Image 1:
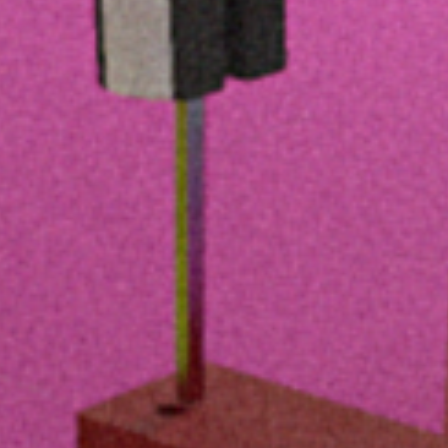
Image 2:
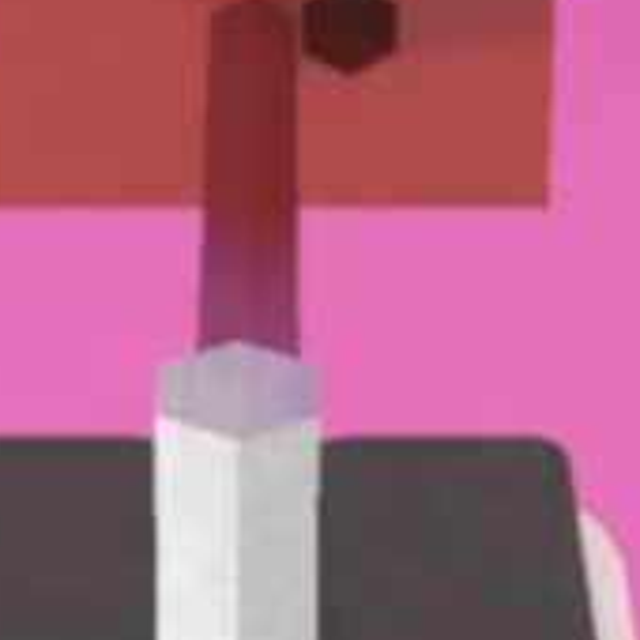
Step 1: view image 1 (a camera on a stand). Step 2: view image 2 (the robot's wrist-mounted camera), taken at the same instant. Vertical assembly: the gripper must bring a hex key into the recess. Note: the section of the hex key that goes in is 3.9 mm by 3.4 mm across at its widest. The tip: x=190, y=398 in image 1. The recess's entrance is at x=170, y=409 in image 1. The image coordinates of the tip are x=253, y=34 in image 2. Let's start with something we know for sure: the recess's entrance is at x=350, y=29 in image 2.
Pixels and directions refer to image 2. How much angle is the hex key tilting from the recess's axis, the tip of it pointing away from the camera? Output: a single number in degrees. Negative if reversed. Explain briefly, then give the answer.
Tip at x=253, y=34
30 mm back along its center line: x=247, y=465
If it were straight, that would be at x=255, y=446
The difference has a component of 19.8 px away from the camera
At about 28.16 px/mm, that's 19.8 / 28.16 = 0.7 mm
Its rear end leans asin(0.7 / 30) = 1° that way, so its tip points towards the camera
So: -1

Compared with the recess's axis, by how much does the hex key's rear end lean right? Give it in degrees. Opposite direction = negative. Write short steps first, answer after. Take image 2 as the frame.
Tip at x=253, y=34
30 mm back along its center line: x=247, y=465
If it were straight, that would be at x=255, y=446
The difference has a component of 8.9 px left
At about 32.28 px/mm, that's 8.9 / 32.28 = 0.3 mm
Its rear end leans asin(0.3 / 30) = 1° that way, so its tip points right
So: -1

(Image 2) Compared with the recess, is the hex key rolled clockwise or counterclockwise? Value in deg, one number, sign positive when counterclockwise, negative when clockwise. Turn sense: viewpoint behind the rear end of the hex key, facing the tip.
0
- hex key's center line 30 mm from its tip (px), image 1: x=190, y=154
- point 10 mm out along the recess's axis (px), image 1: x=171, y=330
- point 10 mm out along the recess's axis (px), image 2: x=358, y=145
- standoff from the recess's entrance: 0.2 mm
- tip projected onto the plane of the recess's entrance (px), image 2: x=253, y=32
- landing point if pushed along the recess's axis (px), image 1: x=190, y=400

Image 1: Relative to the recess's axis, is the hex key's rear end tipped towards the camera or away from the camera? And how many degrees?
away, 1°

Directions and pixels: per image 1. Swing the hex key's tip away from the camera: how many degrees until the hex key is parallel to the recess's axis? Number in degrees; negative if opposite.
1

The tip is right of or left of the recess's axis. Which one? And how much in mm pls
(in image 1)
right, 2.4 mm

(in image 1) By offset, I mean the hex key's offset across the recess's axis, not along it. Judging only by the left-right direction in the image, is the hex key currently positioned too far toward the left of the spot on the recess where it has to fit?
No

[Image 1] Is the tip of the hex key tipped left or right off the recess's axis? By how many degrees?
right, 1°
